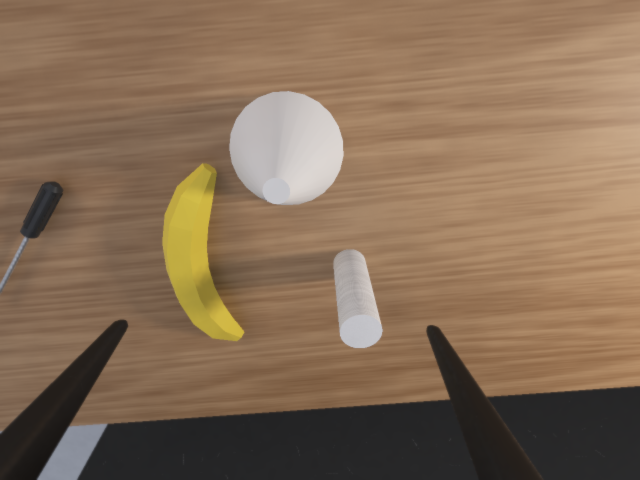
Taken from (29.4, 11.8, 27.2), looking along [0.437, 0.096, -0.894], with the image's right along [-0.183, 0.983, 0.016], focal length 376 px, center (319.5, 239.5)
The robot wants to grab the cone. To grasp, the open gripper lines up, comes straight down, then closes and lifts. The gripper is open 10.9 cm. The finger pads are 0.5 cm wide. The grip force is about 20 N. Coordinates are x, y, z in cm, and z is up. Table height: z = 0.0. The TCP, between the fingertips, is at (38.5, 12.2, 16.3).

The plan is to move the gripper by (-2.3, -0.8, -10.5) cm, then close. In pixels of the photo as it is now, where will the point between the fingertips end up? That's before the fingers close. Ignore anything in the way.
(285, 177)

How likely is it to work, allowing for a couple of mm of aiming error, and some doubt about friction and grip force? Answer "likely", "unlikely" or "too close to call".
likely
